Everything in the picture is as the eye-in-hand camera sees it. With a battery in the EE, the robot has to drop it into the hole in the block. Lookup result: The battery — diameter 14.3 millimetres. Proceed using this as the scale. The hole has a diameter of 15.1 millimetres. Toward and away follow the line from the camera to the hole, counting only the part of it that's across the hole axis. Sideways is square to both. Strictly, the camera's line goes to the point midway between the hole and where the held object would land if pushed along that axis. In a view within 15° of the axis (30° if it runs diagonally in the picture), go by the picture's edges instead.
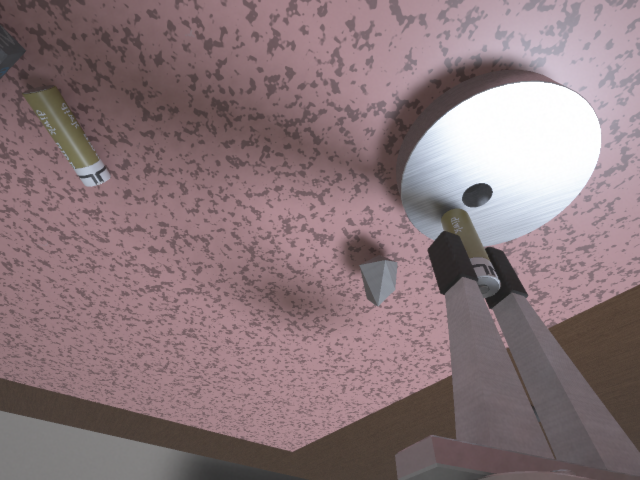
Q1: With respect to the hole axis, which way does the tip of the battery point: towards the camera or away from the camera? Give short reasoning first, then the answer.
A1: Tip at [454, 219]
50 mm back along its center line: [482, 288]
If it were straight, that would be at [488, 290]
The difference has a component of 4.1 px towards the camera
At about 1.53 px/mm, that's 4.1 / 1.53 = 2.7 mm
Its back end leans asin(2.7 / 50) = 3° that way, so its tip points away from the camera
So: away
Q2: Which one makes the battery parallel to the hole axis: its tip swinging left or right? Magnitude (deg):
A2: left, 2°
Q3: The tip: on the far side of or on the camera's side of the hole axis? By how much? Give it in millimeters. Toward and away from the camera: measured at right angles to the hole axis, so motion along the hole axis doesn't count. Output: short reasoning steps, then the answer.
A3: Tip at [454, 219], hole at [477, 195]
Gap along the axis ≈ 3.1 mm
Pushed straight in, it lands at [453, 215]
Its miss has a component of 7.9 px away from the camera
Scale that way ≈ 1.44 px/mm
Offset = 7.9 / 1.44 = 5.5 mm
So: far side, 5.5 mm
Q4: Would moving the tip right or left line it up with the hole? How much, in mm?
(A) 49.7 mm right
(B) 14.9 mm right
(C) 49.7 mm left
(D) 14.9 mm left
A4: B
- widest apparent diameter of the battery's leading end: 29 px
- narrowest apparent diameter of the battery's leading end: 21 px
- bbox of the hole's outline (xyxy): [462, 182, 492, 207]
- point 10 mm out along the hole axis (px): [483, 206]
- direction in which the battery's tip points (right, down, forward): [0.10, -0.63, 0.77]
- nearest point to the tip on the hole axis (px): [479, 198]
